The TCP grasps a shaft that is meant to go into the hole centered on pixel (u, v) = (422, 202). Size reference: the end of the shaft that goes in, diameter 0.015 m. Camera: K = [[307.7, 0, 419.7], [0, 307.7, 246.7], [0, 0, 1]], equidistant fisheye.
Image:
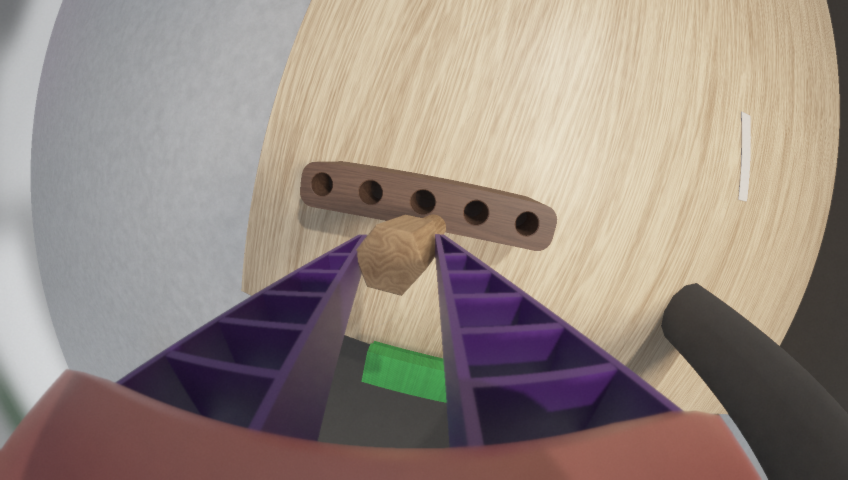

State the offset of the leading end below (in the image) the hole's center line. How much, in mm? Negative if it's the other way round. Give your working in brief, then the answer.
Leading end at [433, 226], hole at [422, 202]
Gap along the axis ≈ 20.1 mm
Pushed straight in, it lands at [435, 220]
Its miss has a component of 18.1 px toward the bottom of the picture
Scale that way ≈ 1.52 px/mm
Offset = 18.1 / 1.52 = 11.9 mm
=> +11.9
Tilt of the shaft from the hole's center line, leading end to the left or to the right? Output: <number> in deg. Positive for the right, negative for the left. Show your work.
Leading end at [433, 226]
50 mm back along its center line: [415, 241]
If it were straight, that would be at [428, 250]
The difference has a component of 13.5 px to the left
At about 2.31 px/mm, that's 13.5 / 2.31 = 5.8 mm
Its tail end leans asin(5.8 / 50) = 7° that way, so its leading end points to the right
=> +7
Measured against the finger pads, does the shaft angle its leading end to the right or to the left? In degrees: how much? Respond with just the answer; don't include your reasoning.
12° right
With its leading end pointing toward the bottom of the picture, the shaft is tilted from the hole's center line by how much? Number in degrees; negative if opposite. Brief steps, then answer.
Leading end at [433, 226]
50 mm back along its center line: [415, 241]
If it were straight, that would be at [428, 250]
The difference has a component of 9.0 px toward the top of the picture
At about 2.23 px/mm, that's 9.0 / 2.23 = 4.0 mm
Its tail end leans asin(4.0 / 50) = 5° that way, so its leading end points toward the bottom of the picture
=> +5
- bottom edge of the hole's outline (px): [422, 214]
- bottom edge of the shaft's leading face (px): [433, 236]
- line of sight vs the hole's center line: 9°
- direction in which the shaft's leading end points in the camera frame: [0.20, -0.19, 0.96]
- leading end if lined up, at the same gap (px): [420, 206]
